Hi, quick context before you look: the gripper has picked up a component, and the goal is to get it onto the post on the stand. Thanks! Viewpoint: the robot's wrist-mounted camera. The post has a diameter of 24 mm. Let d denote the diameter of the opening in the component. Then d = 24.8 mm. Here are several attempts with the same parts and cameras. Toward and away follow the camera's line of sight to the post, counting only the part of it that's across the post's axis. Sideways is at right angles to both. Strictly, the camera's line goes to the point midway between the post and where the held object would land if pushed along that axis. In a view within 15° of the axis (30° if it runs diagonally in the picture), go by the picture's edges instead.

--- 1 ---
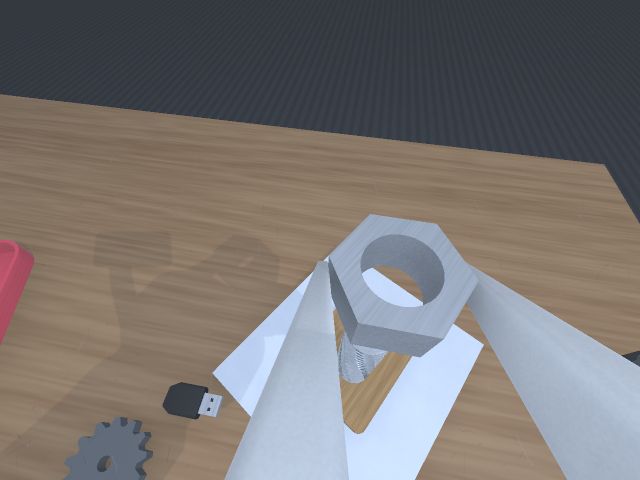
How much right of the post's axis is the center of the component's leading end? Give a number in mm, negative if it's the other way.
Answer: 0.0
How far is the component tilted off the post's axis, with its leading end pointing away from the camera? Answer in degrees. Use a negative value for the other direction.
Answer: 0
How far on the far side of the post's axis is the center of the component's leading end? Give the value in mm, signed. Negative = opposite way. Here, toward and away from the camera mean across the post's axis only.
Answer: 0.0
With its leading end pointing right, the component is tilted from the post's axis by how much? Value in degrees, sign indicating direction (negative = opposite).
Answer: 0
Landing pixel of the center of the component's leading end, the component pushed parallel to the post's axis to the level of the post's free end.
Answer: (371, 328)

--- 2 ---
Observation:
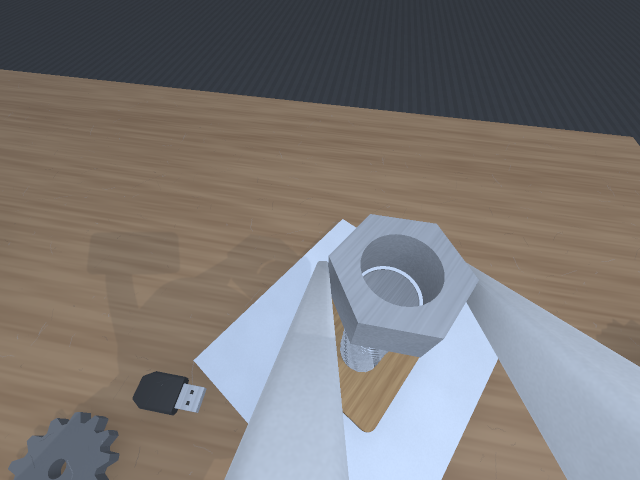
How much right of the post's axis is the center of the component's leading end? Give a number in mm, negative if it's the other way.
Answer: +0.1
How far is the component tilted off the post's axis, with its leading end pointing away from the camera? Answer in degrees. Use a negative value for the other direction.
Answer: 0
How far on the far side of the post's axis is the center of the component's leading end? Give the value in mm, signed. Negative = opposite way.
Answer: -0.1
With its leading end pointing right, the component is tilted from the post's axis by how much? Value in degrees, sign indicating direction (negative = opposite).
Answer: 0
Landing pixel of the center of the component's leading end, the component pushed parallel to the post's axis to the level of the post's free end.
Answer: (387, 296)

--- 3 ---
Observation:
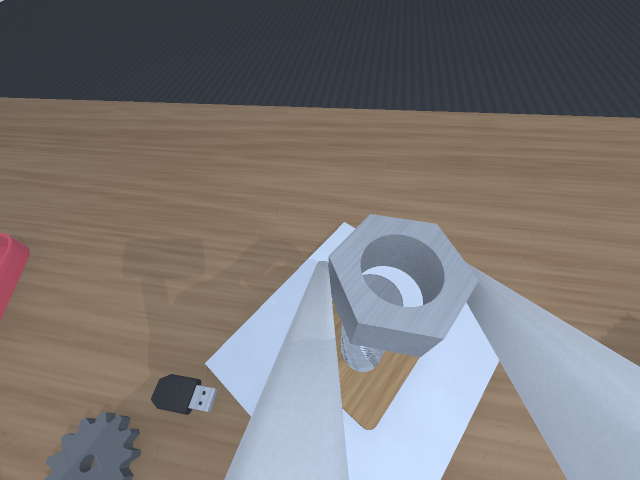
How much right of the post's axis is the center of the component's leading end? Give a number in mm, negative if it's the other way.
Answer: +4.9
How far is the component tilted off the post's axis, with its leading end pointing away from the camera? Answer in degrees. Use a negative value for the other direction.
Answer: -2
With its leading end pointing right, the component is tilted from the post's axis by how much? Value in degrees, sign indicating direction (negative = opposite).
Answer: -4
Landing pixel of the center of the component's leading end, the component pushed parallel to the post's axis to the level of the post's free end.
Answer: (385, 302)

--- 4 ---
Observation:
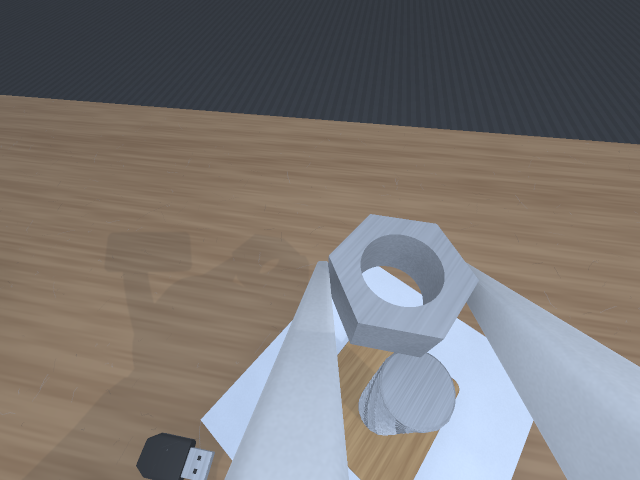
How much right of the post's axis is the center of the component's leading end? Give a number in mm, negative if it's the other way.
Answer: -5.8
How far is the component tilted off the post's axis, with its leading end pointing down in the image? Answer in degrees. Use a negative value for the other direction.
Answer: 0
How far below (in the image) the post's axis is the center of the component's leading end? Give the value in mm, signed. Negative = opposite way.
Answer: -28.7
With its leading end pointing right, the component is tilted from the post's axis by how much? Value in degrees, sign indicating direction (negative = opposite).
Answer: -2
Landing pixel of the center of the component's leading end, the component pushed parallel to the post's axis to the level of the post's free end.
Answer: (386, 299)

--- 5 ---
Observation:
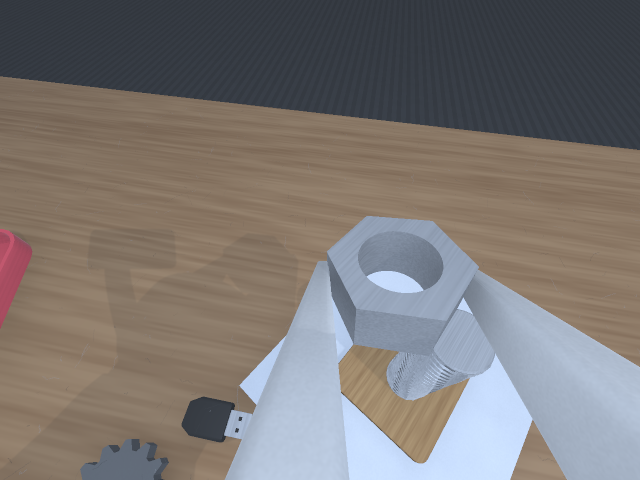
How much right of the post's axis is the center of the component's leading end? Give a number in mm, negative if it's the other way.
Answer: -25.9
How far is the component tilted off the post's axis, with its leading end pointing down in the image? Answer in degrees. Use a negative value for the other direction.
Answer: +11
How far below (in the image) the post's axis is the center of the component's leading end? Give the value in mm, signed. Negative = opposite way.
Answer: -11.2
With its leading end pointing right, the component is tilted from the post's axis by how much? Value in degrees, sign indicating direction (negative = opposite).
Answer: +4
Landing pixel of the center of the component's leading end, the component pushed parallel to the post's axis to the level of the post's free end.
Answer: (385, 308)

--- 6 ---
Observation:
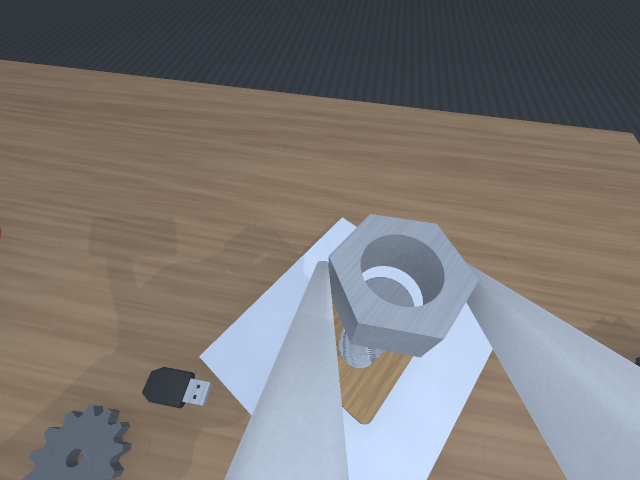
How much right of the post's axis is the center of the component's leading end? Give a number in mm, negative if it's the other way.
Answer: -0.4
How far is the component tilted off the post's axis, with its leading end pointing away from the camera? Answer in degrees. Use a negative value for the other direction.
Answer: -2
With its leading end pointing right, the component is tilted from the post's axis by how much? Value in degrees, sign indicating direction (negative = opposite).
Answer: +2
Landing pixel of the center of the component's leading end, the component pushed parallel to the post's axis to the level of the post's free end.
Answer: (383, 303)

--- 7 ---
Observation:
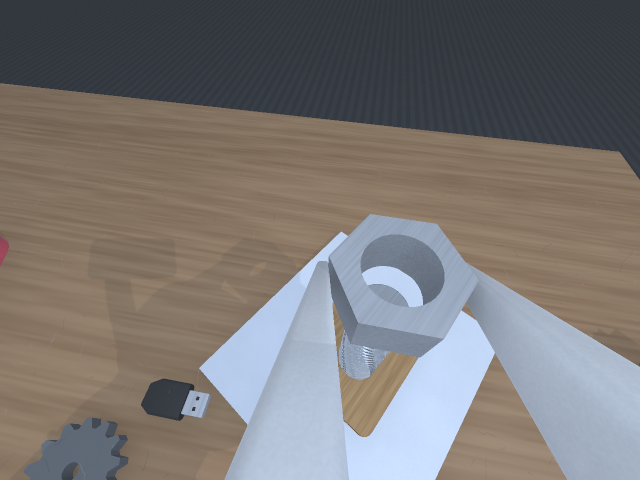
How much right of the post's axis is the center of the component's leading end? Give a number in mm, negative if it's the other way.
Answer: +0.1
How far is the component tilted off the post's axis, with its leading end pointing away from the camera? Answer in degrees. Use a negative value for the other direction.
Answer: +1
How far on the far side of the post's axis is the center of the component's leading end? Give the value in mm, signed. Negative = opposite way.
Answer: -0.1
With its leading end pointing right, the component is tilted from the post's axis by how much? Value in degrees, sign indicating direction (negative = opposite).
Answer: 0
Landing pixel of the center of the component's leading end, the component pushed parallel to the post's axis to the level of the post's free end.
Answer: (381, 309)

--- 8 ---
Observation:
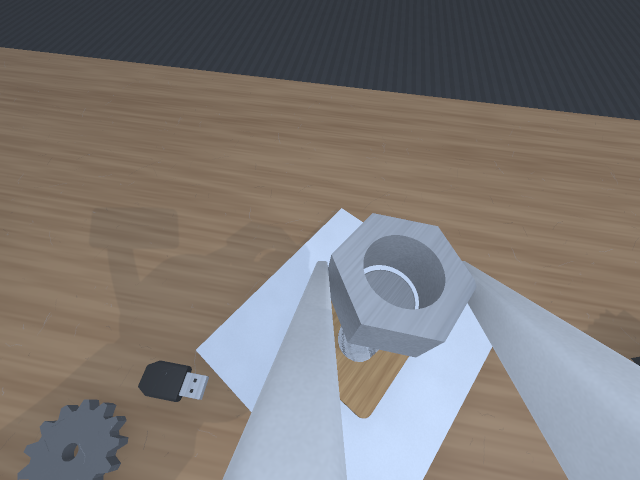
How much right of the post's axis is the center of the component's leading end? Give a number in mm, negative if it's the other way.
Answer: -0.1
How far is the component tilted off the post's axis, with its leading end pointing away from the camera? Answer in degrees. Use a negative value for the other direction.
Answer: -5
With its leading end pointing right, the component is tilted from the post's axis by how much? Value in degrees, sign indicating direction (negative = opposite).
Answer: -2
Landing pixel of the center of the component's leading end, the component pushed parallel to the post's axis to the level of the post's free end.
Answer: (383, 297)
